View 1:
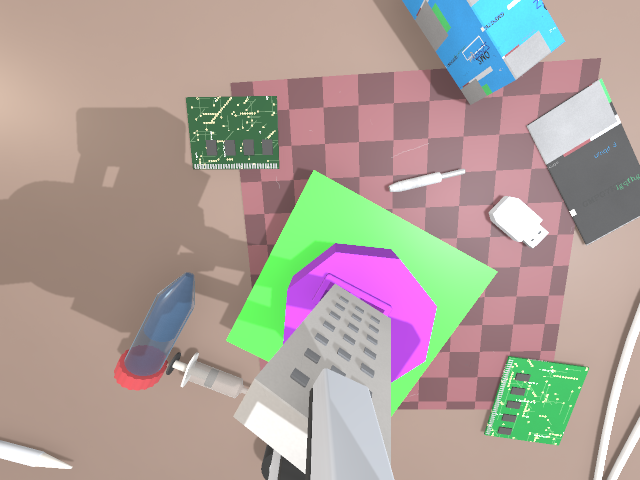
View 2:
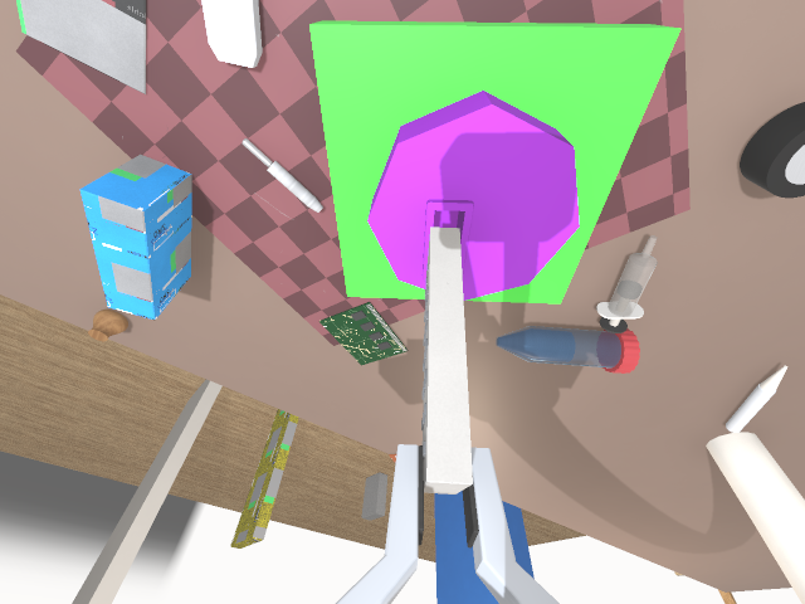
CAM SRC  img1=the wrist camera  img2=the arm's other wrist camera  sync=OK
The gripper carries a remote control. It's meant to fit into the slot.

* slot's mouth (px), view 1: (352, 305)
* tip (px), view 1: (356, 309)
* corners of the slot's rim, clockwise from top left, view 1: (330, 281), (385, 310), (373, 328), (319, 300)
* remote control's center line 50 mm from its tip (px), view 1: (342, 349)
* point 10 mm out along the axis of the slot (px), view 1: (353, 313)
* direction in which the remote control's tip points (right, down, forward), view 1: [0.25, -0.08, 0.96]
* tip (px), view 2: (441, 255)
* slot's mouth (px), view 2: (446, 246)
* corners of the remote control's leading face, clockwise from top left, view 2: (430, 226), (459, 227), (450, 279), (426, 278)
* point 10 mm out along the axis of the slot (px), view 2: (447, 257)
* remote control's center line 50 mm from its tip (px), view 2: (442, 350)
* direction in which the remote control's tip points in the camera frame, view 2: [0.06, -0.83, 0.55]
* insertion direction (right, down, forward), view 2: [0.04, -0.67, 0.74]
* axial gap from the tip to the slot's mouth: 9 mm
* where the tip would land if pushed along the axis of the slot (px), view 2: (440, 244)
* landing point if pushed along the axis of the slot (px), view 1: (355, 302)

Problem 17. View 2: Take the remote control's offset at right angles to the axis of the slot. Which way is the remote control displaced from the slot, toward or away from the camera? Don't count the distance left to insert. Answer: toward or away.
toward

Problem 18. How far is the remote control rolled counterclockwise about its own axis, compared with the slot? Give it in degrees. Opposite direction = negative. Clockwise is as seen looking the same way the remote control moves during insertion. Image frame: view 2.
0

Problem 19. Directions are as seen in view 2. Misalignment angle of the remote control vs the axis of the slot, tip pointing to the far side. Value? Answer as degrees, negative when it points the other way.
-14

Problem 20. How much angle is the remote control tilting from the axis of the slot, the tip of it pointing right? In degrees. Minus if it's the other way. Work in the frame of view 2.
3

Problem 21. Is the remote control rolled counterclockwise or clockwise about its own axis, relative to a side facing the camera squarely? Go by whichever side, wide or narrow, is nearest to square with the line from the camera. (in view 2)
clockwise

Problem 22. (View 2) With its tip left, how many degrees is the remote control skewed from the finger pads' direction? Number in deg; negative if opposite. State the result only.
-1

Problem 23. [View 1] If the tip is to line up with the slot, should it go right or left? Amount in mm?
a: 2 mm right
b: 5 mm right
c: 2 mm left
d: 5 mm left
c

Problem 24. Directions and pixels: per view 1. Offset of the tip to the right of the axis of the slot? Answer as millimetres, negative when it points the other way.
2
